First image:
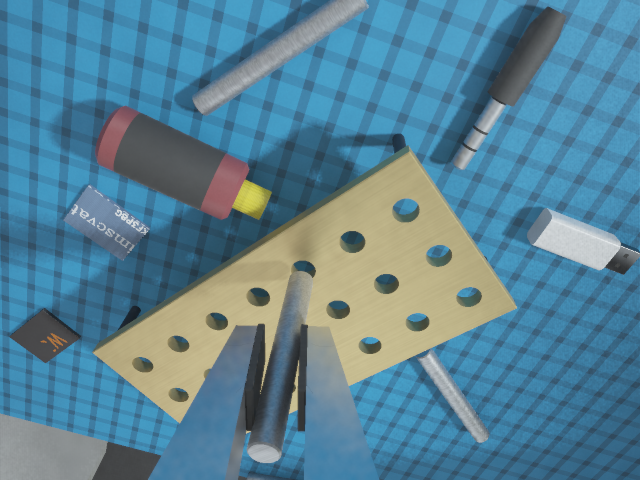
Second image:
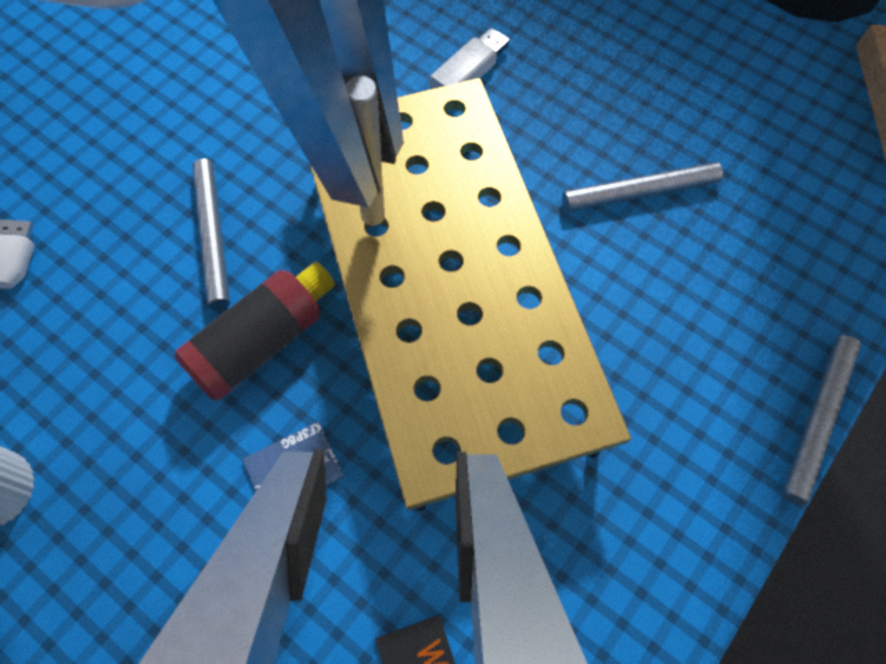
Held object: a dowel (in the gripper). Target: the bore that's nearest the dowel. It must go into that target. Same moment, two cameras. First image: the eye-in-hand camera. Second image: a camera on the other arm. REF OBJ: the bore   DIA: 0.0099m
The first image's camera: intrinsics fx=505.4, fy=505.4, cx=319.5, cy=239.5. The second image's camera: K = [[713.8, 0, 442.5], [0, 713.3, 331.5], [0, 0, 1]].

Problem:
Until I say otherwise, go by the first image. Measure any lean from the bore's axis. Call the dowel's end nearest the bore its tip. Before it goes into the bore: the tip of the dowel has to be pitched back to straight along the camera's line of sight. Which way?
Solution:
Away from the lens
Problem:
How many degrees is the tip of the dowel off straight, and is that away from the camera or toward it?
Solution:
3°, toward the camera
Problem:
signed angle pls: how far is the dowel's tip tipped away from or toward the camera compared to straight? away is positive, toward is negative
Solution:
-3°
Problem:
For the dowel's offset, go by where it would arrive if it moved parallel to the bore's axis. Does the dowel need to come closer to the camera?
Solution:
No.
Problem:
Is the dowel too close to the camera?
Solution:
Yes.
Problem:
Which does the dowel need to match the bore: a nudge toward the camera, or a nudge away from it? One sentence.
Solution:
It needs a nudge away from the camera.
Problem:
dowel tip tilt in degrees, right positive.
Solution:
2
